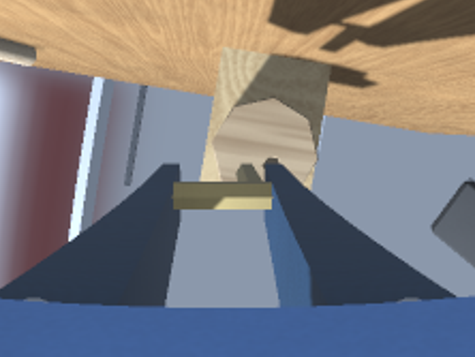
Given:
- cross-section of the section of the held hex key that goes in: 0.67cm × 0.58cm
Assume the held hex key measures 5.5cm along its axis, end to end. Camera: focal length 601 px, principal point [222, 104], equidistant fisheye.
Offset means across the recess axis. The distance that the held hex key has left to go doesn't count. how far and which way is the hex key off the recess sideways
11.4 mm left
